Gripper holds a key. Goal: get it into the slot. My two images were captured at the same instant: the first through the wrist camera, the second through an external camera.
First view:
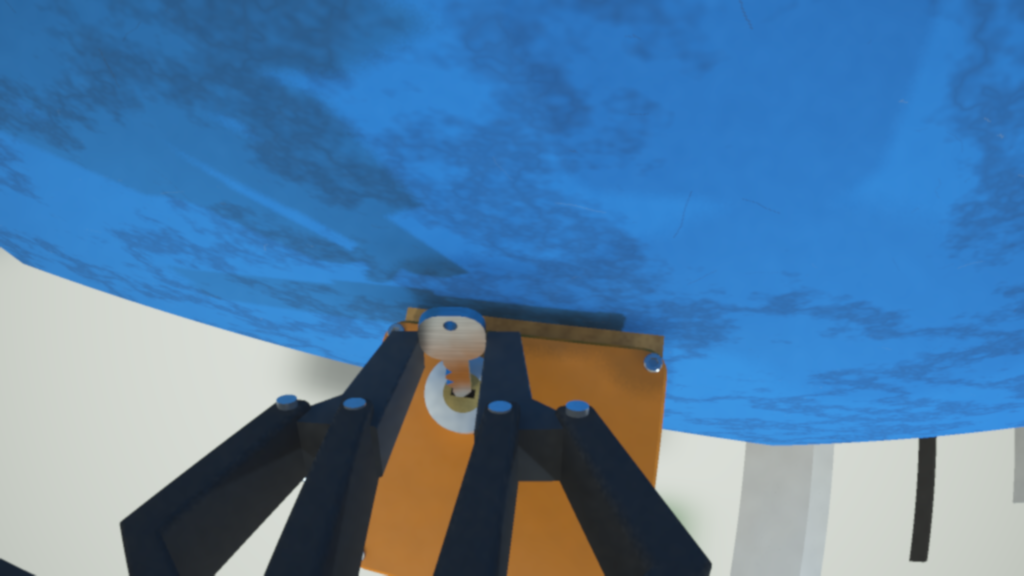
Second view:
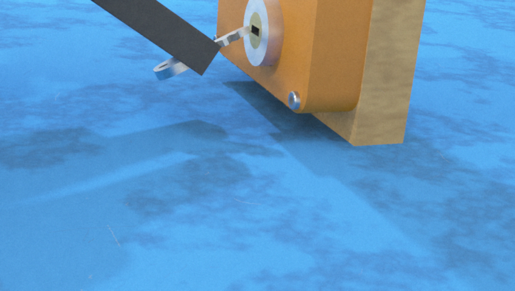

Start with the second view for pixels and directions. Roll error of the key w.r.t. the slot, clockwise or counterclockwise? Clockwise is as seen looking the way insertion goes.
Counterclockwise
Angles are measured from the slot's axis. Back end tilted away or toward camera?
away
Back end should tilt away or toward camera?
toward
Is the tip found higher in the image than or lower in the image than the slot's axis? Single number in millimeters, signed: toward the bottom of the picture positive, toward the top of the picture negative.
-1
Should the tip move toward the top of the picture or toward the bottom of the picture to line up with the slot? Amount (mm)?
Down, 1 mm
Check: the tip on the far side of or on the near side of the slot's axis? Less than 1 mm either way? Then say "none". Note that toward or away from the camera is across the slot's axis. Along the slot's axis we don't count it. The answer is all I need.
none
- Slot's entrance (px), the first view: (463, 392)
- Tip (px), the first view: (460, 393)
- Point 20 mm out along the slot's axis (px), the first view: (448, 382)
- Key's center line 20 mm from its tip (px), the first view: (455, 354)
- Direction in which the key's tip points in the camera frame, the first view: [0.00, 0.72, 0.69]
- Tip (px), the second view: (249, 28)
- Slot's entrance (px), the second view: (255, 30)
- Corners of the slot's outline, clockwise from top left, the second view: (251, 24), (259, 28), (258, 37), (251, 32)
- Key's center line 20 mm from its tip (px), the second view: (201, 52)
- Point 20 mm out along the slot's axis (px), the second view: (203, 30)
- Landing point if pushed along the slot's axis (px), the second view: (255, 28)
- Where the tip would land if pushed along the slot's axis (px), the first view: (461, 394)
